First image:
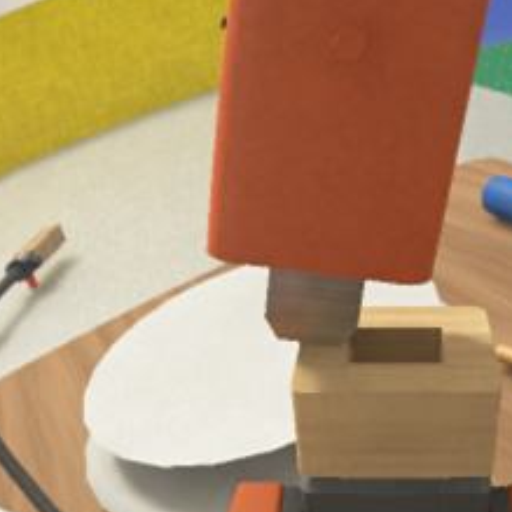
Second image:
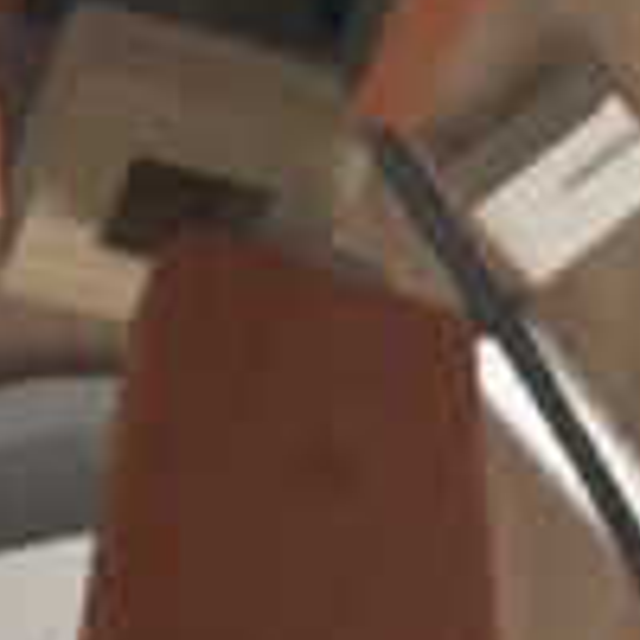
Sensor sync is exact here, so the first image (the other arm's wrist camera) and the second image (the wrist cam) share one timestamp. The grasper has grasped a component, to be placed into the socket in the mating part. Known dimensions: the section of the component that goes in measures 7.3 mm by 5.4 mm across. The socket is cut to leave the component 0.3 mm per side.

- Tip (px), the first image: (310,332)
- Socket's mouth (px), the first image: (396,344)
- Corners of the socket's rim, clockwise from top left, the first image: (350,327), (442,327), (446,363), (346,363)
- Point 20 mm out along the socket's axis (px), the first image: (396,99)
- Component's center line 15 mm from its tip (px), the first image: (334,154)
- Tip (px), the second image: (305,269)
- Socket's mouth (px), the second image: (184,219)
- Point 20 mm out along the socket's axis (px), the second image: (229,452)
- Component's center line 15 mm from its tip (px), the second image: (299,432)
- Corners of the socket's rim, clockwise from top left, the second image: (135,154), (274,193), (231,282), (95,246)
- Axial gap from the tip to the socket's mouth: 0.9 mm
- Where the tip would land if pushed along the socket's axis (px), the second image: (303,259)
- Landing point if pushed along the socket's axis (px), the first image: (310,342)
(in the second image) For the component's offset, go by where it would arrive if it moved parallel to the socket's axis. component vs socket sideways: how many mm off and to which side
5.6 mm, right
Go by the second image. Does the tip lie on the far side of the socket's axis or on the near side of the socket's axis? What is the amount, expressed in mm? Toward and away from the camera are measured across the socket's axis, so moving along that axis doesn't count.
4.2 mm to the far side
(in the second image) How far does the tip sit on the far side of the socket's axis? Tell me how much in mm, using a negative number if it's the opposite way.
4.2
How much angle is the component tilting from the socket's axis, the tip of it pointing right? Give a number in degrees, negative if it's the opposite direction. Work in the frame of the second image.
9
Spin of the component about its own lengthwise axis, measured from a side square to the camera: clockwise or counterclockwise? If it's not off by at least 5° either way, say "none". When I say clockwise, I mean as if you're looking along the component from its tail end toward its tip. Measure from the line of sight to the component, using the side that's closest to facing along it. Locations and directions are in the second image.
Clockwise
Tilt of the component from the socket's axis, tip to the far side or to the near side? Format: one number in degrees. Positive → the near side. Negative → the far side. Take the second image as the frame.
-4
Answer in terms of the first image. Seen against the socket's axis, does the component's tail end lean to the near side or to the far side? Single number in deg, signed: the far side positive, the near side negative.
1
